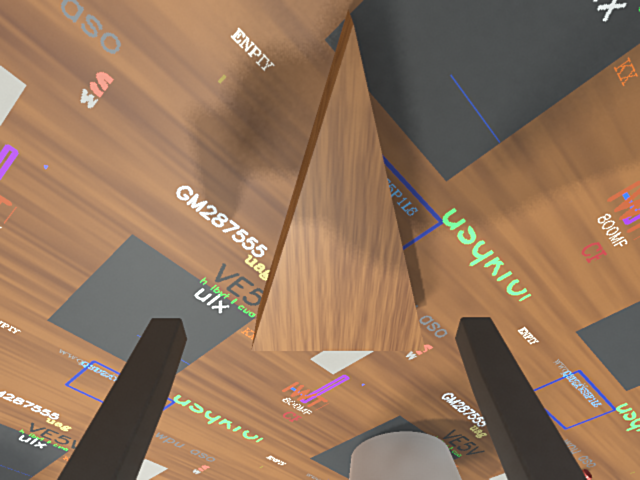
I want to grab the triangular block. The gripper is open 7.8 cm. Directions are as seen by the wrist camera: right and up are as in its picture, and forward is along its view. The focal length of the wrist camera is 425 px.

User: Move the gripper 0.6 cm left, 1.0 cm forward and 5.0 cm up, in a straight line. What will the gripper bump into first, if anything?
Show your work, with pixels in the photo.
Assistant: Path of the gripper's tip: [321, 329] to [300, 161]
Height above the table: 5.1 cm to 1.4 cm
Nothing is in the way.
Answer: Nothing
